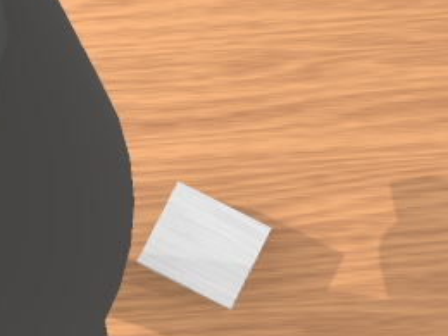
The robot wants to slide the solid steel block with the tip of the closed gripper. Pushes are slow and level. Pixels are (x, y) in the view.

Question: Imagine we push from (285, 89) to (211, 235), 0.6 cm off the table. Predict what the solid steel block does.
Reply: It slides along with almost no turn.
